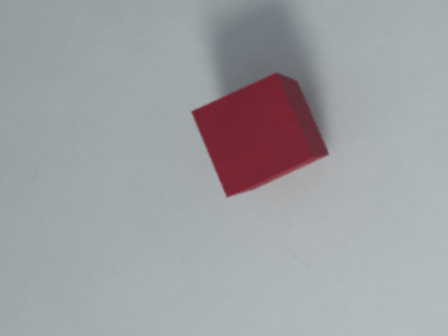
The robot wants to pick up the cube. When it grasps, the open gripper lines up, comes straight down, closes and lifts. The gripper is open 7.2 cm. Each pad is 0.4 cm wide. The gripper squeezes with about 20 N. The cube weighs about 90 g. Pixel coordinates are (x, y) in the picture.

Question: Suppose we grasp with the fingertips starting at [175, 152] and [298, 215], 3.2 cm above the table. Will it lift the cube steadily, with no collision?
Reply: No
